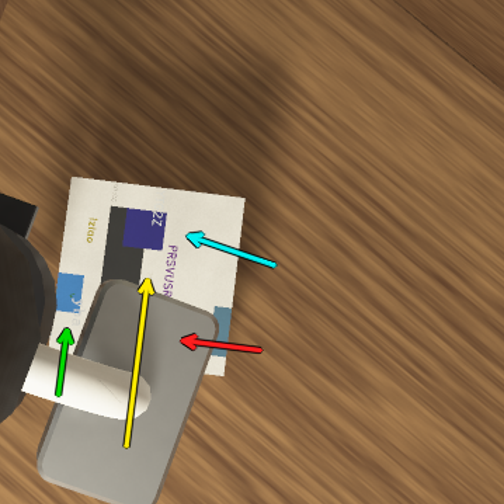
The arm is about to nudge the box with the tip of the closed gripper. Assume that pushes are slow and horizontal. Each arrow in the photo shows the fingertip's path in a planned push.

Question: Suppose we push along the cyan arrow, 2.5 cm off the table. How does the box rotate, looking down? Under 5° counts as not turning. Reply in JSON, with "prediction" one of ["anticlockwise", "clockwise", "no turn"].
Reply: {"prediction": "anticlockwise"}
